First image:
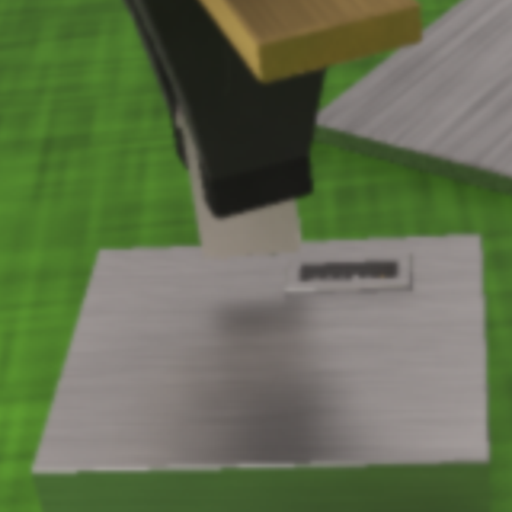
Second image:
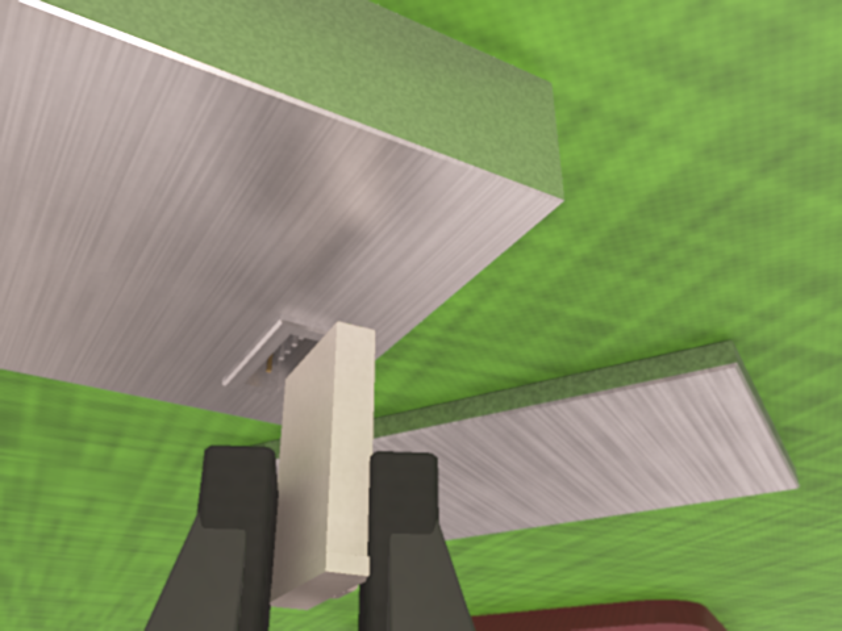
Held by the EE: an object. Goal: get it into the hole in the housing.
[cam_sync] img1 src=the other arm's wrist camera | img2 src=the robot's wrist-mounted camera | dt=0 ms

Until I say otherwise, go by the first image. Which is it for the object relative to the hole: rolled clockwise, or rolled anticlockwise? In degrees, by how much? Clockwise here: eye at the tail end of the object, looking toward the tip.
anticlockwise, 3°

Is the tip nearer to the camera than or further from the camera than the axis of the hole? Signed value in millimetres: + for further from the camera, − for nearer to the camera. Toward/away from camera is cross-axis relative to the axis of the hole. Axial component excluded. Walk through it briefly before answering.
The first image: tip at [252, 248], hole at [348, 270]
The second image: tip at [328, 354], hole at [283, 364]
Let g be the gap along the axis, d the offset away from the first image's camera, and s the offset to the right in the first image
s ≈ -17.5 mm
In the first image it looks 5.8 mm out along the axis: 0.82 g + 0.57 d + 0.02 s = 5.8
In the second image it looks 5.6 mm across the axis (right is positive): 0.98 d - 0.22 s = 5.6
Solving: g = 6.3 mm, d = 1.8 mm
So: 1.8

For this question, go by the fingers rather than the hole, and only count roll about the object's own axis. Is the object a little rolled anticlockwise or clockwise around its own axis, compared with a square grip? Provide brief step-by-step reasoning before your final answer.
Across its tip, its midline runs from [204, 251] to [300, 245]
Square in the fingers, that would run from [206, 261] to [297, 236]
So it's rolled about 21° clockwise
So: clockwise
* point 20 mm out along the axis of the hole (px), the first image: [340, 179]
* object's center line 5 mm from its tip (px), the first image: [249, 226]
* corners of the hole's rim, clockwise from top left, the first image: [300, 264], [398, 260], [397, 277], [298, 281]
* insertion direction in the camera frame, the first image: [0.10, 0.76, 0.64]
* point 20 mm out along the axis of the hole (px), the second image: [273, 495]
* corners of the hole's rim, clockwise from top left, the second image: [290, 334], [327, 343], [277, 391], [243, 383]
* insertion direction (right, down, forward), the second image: [0.00, -0.87, 0.49]
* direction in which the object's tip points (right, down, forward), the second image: [0.00, -0.87, 0.49]
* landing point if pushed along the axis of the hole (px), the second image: [330, 312]
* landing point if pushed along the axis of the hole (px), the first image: [256, 275]
